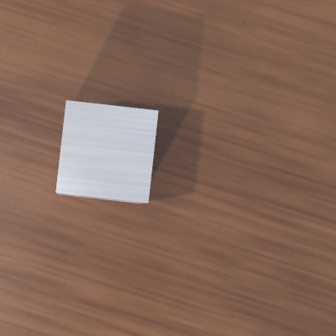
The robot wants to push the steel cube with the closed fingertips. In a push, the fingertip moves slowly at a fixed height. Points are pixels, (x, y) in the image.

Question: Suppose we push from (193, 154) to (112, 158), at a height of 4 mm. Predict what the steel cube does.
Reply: It slides along with almost no turn.

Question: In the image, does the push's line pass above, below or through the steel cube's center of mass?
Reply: Through it

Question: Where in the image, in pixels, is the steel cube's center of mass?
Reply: (104, 155)
